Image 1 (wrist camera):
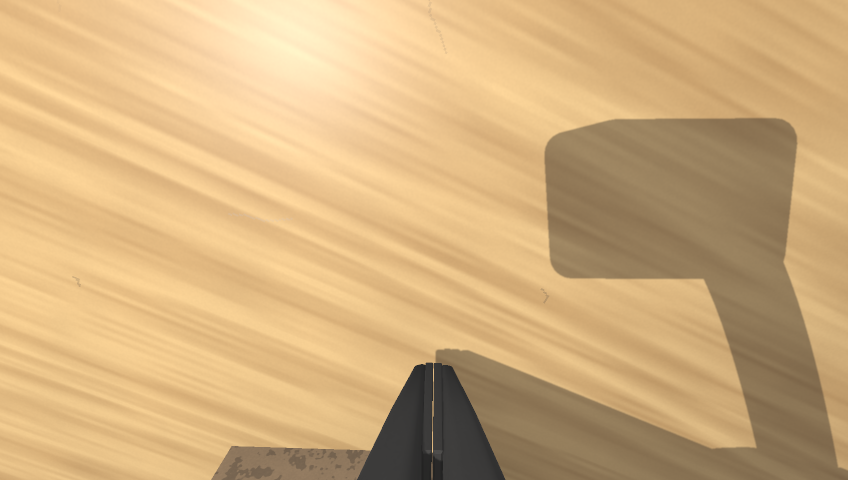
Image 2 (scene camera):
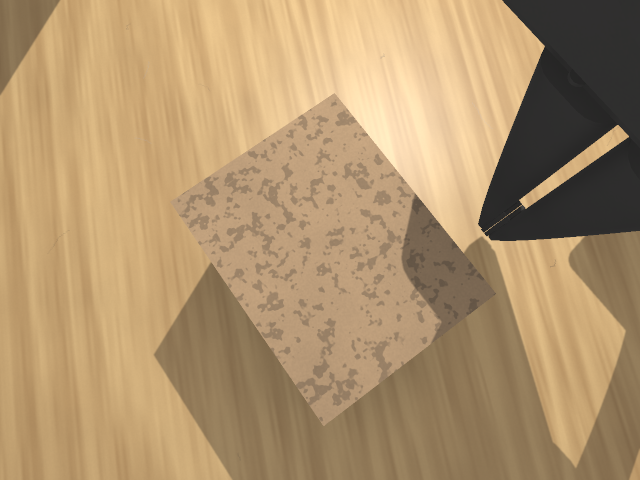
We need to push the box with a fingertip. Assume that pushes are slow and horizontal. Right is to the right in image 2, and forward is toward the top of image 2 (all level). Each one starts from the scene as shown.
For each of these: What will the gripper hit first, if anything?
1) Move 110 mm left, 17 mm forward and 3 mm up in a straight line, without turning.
The box
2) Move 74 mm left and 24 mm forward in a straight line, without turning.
The box
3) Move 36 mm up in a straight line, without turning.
Nothing
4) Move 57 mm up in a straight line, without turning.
Nothing
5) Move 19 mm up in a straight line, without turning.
Nothing
